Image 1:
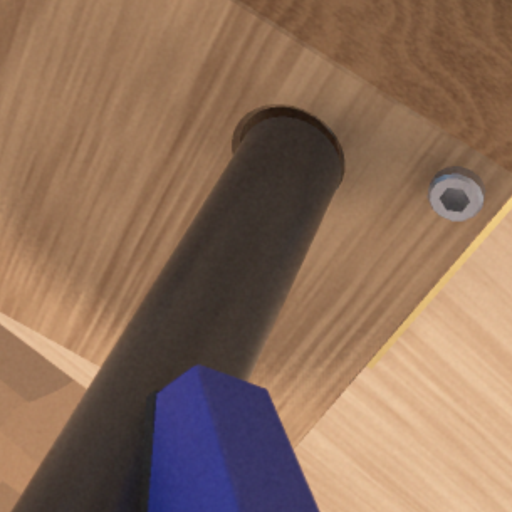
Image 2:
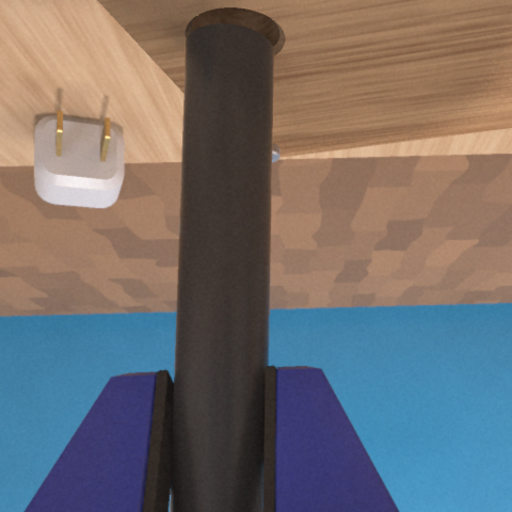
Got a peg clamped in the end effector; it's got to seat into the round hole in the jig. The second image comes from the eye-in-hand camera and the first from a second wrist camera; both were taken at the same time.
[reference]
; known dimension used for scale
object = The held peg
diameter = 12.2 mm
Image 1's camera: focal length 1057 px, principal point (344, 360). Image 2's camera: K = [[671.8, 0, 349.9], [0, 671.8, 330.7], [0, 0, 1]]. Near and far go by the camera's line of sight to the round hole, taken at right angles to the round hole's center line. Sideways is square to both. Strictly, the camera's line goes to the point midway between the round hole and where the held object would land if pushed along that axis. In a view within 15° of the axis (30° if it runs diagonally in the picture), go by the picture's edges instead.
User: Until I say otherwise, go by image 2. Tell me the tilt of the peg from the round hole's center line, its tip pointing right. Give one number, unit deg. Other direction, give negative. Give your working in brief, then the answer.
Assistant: Tip at (230, 48)
50 mm back along its center line: (221, 408)
If it were straight, that would be at (237, 407)
The difference has a component of 16.3 px left
At about 7.83 px/mm, that's 16.3 / 7.83 = 2.1 mm
Its back end leans asin(2.1 / 50) = 2° that way, so its tip points right
So: 2
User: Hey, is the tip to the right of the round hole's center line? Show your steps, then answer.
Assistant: Tip at (230, 48), round hole at (235, 38)
Gap along the axis ≈ 1.8 mm
Pushed straight in, it lands at (230, 36)
Its miss has a component of 5.7 px left
Scale that way ≈ 7.22 px/mm
Offset = 5.7 / 7.22 = 0.8 mm
So: no
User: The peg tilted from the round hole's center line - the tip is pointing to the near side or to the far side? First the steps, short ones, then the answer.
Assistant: If it were straight, the peg would be seen about 59° from end-on
It's seen about 61° from end-on
Its back end leans 61 - 59 = 2° to the far side, so its tip points to the near side
So: near side
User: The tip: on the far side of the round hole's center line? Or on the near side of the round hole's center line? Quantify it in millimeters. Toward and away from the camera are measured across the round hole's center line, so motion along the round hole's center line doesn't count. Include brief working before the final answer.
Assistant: Image 2: tip at (230, 48), round hole at (235, 38)
Image 1: tip at (290, 164), round hole at (287, 157)
Let g be the gap along the axis, d the offset away from image 2's camera, and s the offset to the right in image 2
s ≈ -0.8 mm
In image 2 it looks 1.4 mm out along the axis: 0.85 g + 0.53 d = 1.4
In image 1 it looks 0.6 mm across the axis (right is positive): -0.91 d - 0.41 s = 0.6
Solving: g = 1.8 mm, d = -0.3 mm
So: near side, 0.3 mm
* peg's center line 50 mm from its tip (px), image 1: (125, 471)
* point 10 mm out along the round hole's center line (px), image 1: (262, 205)
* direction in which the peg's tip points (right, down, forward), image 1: [0.23, -0.64, 0.74]
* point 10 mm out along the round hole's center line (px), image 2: (237, 104)
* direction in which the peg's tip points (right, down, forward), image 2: [0.00, -0.99, 0.12]
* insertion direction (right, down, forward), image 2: [-0.04, -0.99, 0.15]
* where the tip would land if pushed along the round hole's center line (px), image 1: (294, 156)
